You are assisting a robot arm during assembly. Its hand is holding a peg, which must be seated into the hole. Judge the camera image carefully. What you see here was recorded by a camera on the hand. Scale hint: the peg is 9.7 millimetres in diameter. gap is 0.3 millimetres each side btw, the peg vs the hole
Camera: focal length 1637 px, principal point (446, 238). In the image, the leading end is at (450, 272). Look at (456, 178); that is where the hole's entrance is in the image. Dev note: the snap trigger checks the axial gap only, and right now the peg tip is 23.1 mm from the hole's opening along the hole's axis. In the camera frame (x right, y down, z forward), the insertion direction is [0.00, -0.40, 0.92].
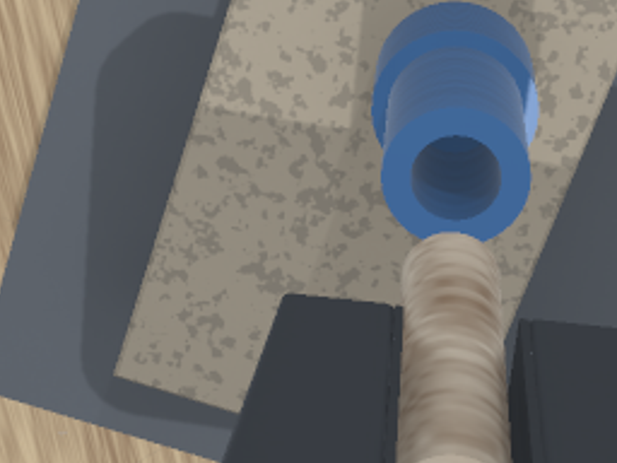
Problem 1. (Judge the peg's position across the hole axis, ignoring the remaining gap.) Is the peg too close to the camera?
No.

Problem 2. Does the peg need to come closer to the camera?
Yes.
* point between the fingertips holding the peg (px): (446, 421)
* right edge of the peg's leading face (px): (487, 272)
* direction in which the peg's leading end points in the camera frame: [0.00, -0.40, 0.92]
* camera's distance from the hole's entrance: 18.3 cm
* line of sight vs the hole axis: 21.7 degrees
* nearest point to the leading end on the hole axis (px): (457, 264)
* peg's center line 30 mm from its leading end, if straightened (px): (451, 425)
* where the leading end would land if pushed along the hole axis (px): (450, 185)
